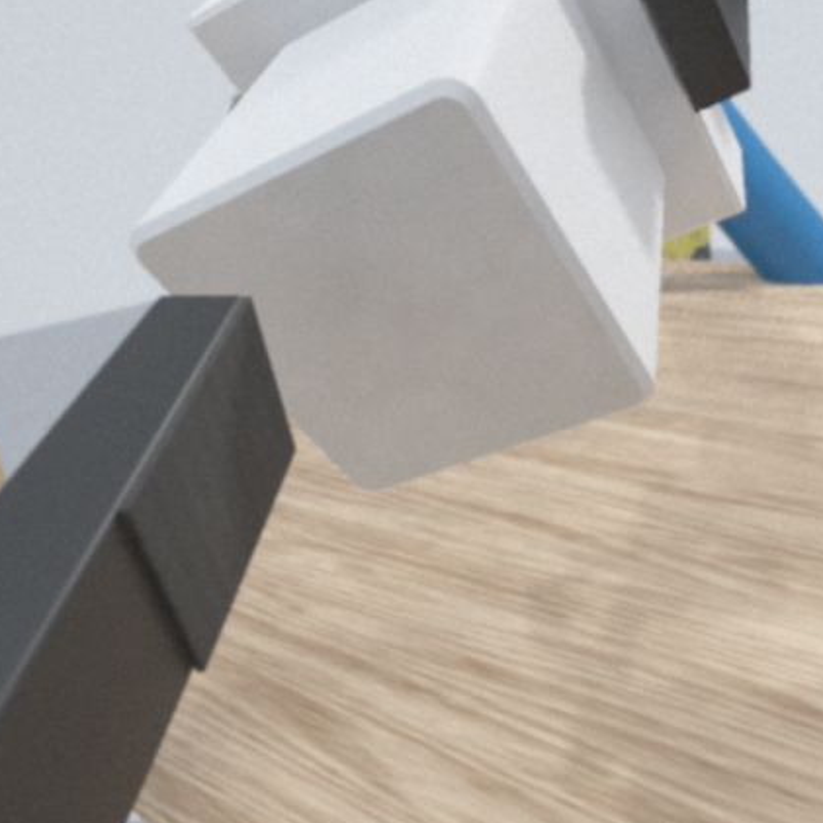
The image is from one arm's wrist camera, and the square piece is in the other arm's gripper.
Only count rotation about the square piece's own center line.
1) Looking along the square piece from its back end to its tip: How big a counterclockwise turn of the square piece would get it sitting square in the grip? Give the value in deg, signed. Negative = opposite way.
0
